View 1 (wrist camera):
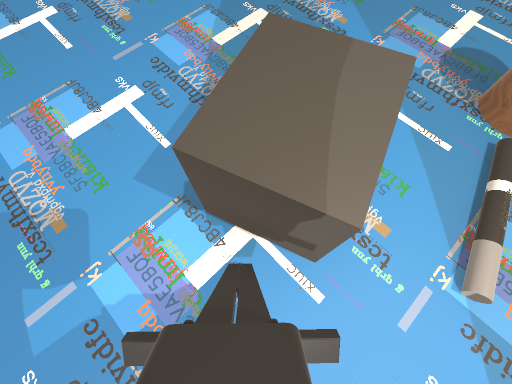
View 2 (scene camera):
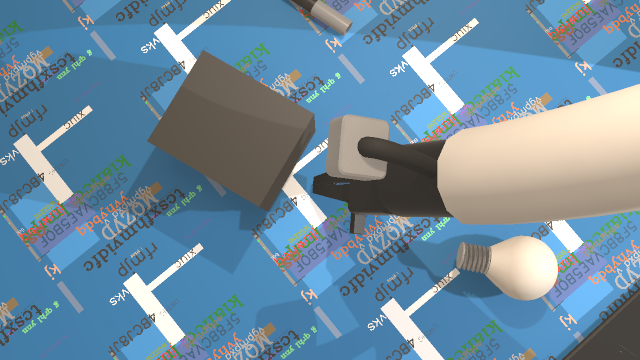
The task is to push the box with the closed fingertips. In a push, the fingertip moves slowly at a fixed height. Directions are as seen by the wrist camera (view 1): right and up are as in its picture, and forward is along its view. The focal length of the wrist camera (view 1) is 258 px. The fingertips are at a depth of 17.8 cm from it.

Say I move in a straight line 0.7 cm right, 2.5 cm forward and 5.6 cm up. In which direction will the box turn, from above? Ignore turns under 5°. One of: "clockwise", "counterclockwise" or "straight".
clockwise

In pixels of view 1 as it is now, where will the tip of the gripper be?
(251, 186)

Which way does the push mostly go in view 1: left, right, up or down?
up

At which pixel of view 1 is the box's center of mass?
(293, 147)

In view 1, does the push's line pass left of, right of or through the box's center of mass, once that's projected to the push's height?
Left of it

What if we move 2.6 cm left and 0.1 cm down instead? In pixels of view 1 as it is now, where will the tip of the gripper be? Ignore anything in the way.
(202, 268)

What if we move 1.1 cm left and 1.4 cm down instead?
(224, 287)

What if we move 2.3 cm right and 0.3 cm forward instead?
(273, 266)

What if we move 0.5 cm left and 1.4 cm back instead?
(230, 273)

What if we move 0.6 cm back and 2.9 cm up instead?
(239, 226)
